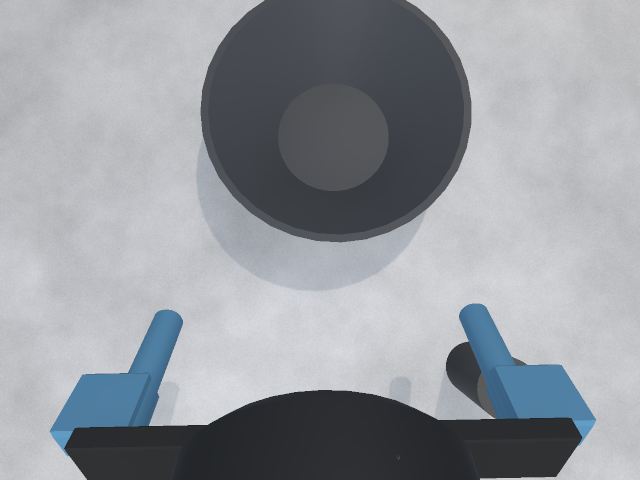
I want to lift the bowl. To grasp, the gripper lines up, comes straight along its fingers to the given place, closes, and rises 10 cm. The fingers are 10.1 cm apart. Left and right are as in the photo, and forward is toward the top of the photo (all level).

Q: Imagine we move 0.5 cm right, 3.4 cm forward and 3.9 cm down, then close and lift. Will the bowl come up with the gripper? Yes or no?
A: No

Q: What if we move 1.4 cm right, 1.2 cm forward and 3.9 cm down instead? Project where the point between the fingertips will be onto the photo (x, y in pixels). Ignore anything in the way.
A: (349, 281)

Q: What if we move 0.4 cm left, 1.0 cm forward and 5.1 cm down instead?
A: (313, 285)
